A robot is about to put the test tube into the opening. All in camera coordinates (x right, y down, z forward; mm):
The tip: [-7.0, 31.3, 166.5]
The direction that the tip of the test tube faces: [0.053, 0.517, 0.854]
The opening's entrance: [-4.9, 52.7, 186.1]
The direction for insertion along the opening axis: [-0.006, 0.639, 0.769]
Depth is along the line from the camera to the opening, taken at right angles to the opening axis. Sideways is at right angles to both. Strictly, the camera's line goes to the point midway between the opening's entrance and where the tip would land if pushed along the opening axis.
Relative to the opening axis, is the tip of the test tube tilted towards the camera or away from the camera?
away
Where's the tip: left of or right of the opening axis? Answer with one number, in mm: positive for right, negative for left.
-2.0
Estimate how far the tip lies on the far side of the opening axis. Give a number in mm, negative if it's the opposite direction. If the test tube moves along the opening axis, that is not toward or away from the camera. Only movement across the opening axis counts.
+4.1
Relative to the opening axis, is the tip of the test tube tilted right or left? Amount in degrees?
right, 4 deg
